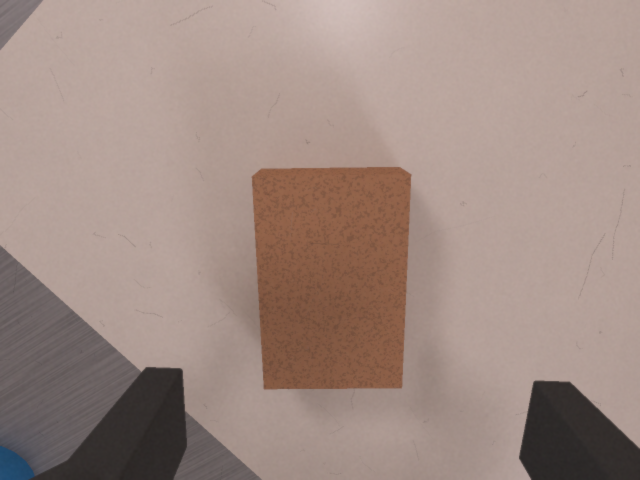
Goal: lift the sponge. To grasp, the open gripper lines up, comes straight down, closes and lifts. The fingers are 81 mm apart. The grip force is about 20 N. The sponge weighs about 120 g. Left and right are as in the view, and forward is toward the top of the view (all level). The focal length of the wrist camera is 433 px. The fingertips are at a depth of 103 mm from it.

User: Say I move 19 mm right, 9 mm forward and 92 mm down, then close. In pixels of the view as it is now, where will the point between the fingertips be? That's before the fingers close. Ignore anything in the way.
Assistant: (384, 258)

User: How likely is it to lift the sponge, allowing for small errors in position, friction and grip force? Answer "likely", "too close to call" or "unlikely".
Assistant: unlikely

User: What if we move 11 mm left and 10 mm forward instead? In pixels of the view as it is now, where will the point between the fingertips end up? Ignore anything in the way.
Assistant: (310, 378)

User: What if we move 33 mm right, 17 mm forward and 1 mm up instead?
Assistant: (506, 352)

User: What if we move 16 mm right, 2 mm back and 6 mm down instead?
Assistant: (416, 405)

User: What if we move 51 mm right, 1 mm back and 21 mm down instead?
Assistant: (528, 371)

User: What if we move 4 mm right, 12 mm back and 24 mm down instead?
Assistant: (361, 396)

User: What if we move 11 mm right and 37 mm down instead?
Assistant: (381, 338)
